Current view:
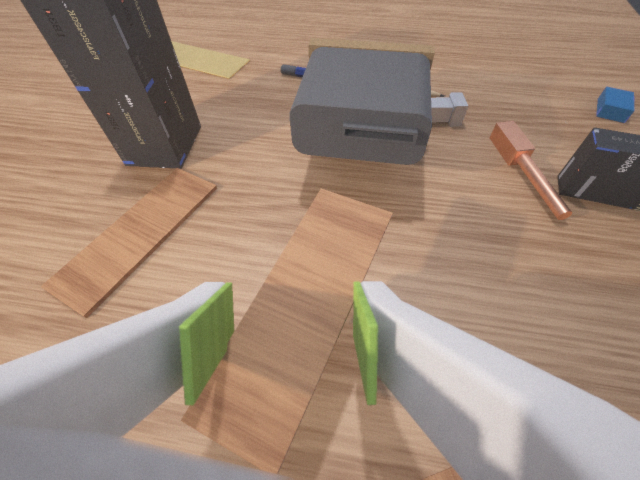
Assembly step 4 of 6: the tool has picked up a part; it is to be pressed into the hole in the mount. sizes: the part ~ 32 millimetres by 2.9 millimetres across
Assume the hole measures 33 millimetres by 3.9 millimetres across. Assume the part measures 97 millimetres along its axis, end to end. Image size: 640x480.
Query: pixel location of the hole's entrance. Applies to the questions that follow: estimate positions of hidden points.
(378, 135)
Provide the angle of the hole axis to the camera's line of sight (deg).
37°
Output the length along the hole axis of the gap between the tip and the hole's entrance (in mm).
42 mm
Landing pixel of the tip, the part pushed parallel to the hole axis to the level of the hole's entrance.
(365, 138)
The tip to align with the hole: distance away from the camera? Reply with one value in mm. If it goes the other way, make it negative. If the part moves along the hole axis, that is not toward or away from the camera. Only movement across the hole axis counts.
-2
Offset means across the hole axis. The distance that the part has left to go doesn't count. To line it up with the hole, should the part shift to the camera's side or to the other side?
the camera's side
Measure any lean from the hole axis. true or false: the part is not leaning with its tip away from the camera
true
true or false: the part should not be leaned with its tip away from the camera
false
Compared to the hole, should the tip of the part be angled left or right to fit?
Left.
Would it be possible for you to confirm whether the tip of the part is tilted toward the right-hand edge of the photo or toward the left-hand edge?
It is tilted toward the right-hand edge.
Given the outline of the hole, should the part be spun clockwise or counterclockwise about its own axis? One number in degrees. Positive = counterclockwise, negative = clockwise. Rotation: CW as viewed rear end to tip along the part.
0
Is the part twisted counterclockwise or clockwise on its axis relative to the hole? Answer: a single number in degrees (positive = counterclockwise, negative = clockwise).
0
